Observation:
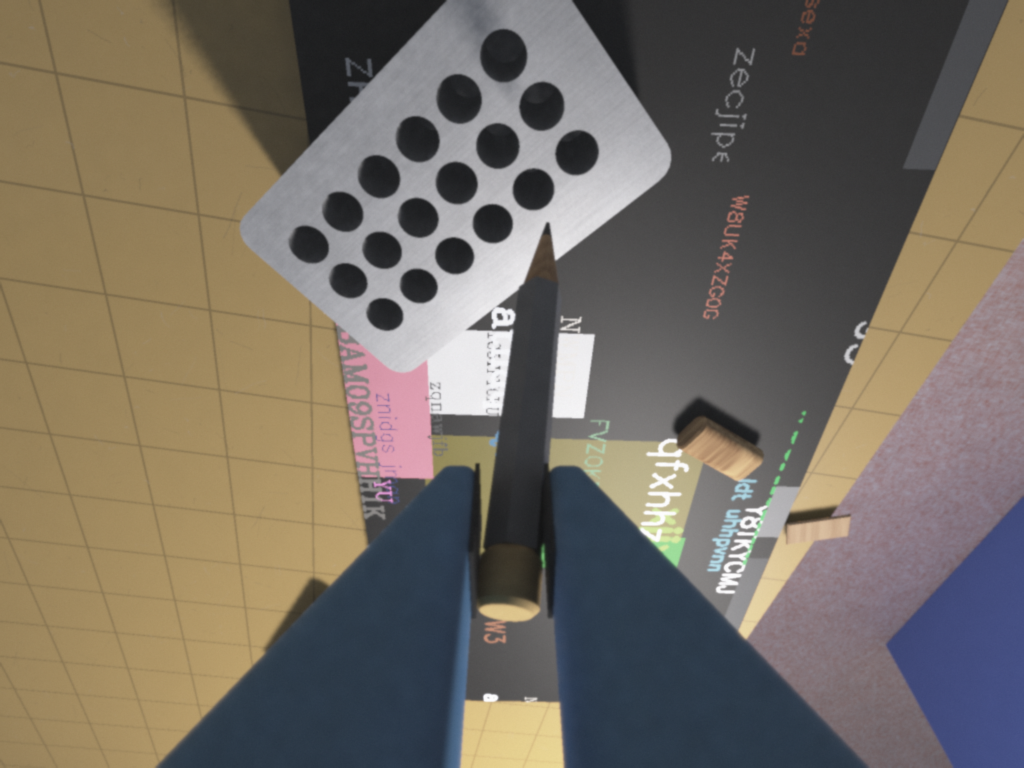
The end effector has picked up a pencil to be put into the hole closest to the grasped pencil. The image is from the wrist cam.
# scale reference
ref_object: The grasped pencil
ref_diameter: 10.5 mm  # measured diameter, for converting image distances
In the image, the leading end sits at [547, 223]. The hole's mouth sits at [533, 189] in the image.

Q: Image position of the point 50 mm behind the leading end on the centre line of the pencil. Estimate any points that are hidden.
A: [531, 379]

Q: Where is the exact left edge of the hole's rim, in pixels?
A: [512, 192]

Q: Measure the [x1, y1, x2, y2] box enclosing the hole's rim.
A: [512, 168, 554, 210]

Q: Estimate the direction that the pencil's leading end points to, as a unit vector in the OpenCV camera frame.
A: [0.10, -0.79, 0.60]

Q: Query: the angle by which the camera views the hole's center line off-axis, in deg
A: 17°

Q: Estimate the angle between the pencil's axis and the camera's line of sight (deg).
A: 38°

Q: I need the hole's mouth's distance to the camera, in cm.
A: 17.4 cm

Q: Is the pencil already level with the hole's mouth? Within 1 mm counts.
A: no

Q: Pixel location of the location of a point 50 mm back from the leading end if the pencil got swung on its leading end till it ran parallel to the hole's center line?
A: [561, 317]

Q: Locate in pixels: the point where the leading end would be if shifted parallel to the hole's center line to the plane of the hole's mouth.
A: [544, 200]

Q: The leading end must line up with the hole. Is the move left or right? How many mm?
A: left, 2.7 mm

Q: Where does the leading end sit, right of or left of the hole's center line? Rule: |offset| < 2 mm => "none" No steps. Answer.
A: right

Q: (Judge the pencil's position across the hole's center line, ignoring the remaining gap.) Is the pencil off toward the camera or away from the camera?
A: away from the camera

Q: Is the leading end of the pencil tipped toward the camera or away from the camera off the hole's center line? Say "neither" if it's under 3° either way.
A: toward

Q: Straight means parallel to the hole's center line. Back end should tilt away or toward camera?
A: toward

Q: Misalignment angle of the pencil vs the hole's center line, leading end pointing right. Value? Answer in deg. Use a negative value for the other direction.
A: 8

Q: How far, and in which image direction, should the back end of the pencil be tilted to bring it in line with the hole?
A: 8° to the right
